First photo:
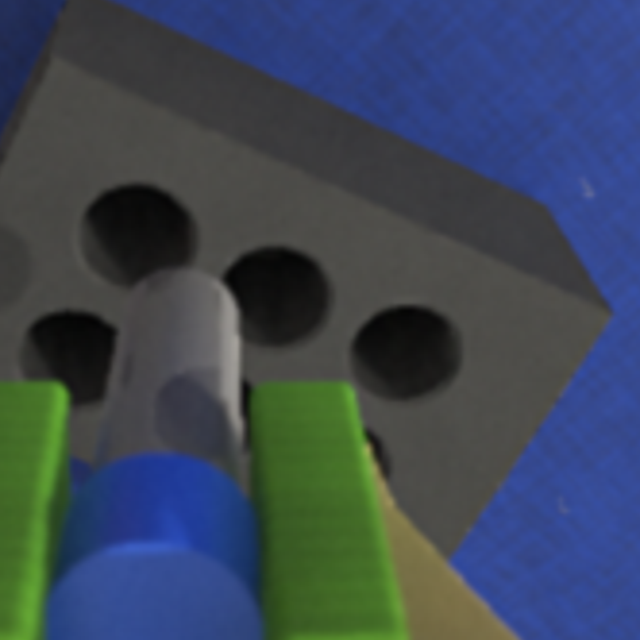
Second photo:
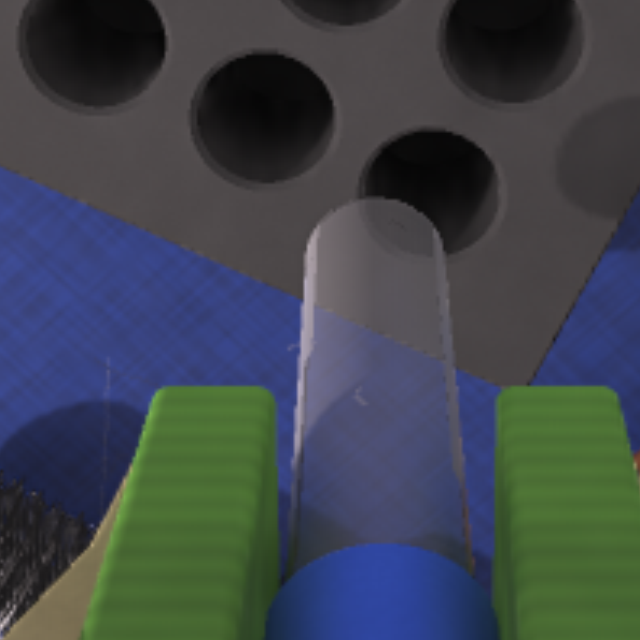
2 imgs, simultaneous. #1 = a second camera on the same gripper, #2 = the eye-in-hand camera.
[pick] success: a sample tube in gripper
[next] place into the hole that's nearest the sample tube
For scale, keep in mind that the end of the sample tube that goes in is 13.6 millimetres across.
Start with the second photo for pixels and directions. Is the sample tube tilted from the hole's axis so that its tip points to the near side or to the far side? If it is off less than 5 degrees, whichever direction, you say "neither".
Near side
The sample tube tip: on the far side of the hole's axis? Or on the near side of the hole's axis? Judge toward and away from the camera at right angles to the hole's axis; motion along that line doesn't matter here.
Near side
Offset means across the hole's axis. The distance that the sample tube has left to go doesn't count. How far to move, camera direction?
2 mm away from the camera.
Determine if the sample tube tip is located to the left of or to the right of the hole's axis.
Left
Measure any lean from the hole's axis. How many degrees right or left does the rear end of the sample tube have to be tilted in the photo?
1.8° left.
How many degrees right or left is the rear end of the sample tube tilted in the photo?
1.8° right.
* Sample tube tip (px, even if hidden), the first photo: (180, 318)
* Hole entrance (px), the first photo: (135, 239)
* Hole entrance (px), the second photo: (432, 196)
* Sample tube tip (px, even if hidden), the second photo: (375, 253)
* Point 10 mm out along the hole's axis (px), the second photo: (433, 231)
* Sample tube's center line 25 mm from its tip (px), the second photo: (377, 401)
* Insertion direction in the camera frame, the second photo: [0.00, -0.26, 0.97]
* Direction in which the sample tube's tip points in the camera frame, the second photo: [-0.03, -0.36, 0.93]
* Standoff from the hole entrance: 20 mm
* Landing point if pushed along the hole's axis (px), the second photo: (379, 182)
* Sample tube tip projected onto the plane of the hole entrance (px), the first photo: (180, 251)
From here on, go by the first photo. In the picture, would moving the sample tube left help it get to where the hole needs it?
Yes
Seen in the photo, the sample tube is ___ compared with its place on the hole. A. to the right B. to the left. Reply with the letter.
A
